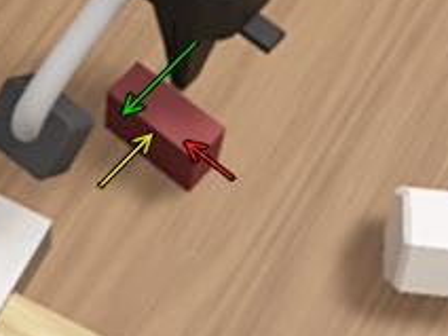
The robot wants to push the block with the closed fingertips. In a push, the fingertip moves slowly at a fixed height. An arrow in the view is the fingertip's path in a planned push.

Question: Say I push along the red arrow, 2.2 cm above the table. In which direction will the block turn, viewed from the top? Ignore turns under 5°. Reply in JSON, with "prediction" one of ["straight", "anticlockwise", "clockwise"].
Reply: {"prediction": "straight"}
